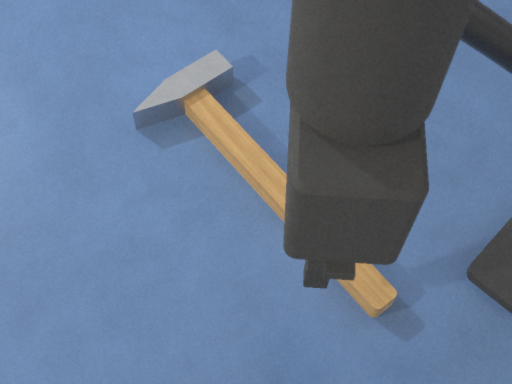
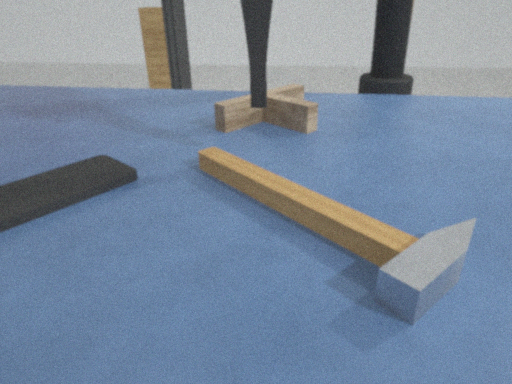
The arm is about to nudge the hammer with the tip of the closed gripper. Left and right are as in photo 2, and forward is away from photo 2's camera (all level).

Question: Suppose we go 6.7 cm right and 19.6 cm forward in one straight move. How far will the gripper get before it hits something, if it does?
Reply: All the way
